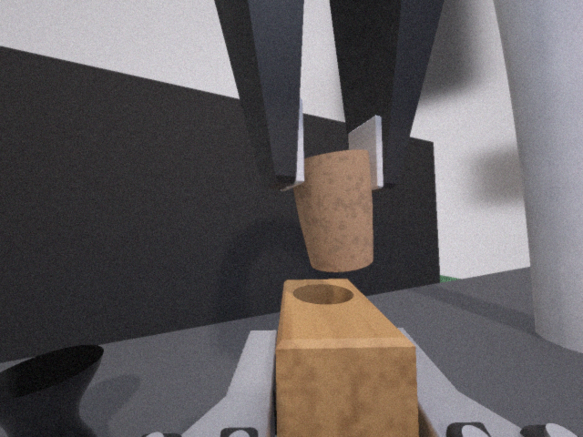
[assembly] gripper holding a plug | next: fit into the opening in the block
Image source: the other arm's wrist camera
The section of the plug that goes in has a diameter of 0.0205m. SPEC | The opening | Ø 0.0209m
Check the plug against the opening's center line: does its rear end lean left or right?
Left
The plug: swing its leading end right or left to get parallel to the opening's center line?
Left
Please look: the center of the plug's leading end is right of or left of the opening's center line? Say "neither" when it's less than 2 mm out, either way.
Right
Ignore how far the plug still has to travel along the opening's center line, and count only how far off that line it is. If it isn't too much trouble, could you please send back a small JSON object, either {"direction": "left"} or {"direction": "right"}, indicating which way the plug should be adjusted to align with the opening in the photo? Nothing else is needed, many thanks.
{"direction": "left"}
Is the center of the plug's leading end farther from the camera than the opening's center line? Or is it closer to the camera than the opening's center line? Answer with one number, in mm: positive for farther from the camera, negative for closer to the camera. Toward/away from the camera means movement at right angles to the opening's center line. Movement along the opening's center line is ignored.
-11.5
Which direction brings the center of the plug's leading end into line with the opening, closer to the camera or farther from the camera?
Farther
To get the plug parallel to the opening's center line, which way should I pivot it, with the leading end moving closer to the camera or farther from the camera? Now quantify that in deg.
8° closer
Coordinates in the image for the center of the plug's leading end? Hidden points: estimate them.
(340, 260)
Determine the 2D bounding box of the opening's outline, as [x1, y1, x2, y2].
[293, 284, 353, 304]
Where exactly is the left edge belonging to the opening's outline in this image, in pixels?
(293, 291)
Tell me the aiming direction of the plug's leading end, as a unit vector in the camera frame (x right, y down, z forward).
[0.15, 0.98, 0.09]
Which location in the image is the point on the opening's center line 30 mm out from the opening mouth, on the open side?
(320, 207)
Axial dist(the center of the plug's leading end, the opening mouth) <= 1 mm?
No
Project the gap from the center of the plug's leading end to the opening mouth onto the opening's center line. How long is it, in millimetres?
13.4 mm
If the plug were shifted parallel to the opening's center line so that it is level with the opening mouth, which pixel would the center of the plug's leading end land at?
(341, 306)
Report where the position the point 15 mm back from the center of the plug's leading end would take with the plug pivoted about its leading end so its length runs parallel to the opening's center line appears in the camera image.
(339, 209)
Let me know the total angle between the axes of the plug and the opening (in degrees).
10
